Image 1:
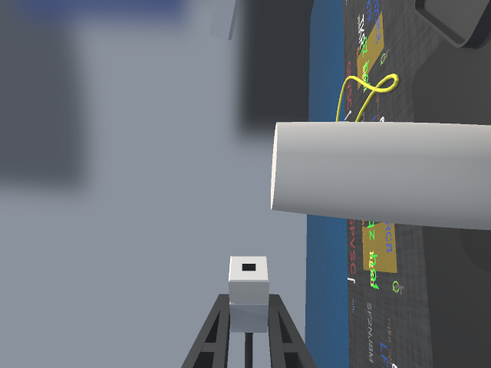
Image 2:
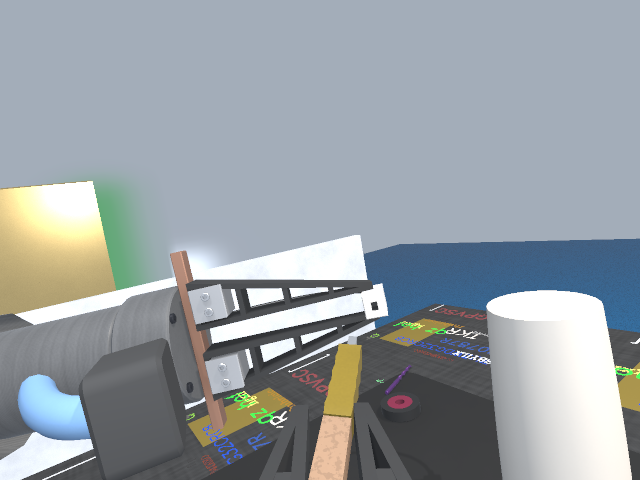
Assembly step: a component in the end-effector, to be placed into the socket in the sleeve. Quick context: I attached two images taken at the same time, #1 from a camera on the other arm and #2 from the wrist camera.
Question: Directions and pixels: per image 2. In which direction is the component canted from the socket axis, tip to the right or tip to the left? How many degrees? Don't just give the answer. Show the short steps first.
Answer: Tip at [353, 340]
30 mm back along its center line: [340, 409]
If it were straight, that would be at [345, 381]
The difference has a component of 5.2 px to the left
At about 3.99 px/mm, that's 5.2 / 3.99 = 1.3 mm
Its tail end leans asin(1.3 / 30) = 2° that way, so its tip points to the right
So: 2° right
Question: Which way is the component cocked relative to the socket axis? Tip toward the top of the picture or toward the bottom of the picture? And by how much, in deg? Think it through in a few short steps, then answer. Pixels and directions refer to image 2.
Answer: Tip at [353, 340]
30 mm back along its center line: [340, 409]
If it were straight, that would be at [345, 381]
The difference has a component of 30.7 px toward the bottom of the picture
At about 3.86 px/mm, that's 30.7 / 3.86 = 8.0 mm
Its tail end leans asin(8.0 / 30) = 15° that way, so its tip points toward the top of the picture
So: 15° up
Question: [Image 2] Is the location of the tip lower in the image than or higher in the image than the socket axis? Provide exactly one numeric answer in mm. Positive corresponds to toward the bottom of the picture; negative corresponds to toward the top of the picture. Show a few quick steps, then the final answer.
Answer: Tip at [353, 340], socket at [374, 306]
Gap along the axis ≈ 63.3 mm
Pushed straight in, it lands at [360, 297]
Its miss has a component of 7.7 px toward the top of the picture
Scale that way ≈ 2.01 px/mm
Offset = 7.7 / 2.01 = 3.8 mm
So: -3.8
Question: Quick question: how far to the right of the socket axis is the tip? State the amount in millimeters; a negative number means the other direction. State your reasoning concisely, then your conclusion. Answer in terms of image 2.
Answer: Tip at [353, 340], socket at [374, 306]
Gap along the axis ≈ 63.3 mm
Pushed straight in, it lands at [360, 297]
Its miss has a component of 14.1 px to the left
Scale that way ≈ 2.06 px/mm
Offset = 14.1 / 2.06 = 6.8 mm
So: -6.8
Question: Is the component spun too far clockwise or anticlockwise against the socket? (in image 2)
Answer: clockwise
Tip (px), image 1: [220, 37]
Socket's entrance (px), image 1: [248, 267]
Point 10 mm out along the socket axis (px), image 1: [248, 241]
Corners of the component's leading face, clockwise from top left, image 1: [209, 35], [213, 34], [231, 39], [227, 40]
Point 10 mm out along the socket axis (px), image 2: [374, 311]
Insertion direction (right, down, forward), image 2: [0.14, -0.07, 0.99]
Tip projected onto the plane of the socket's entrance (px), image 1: [230, 281]
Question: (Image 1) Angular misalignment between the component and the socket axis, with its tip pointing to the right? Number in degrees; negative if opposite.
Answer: -14
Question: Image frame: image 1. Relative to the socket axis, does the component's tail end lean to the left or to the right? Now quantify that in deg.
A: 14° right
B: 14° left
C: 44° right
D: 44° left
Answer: A
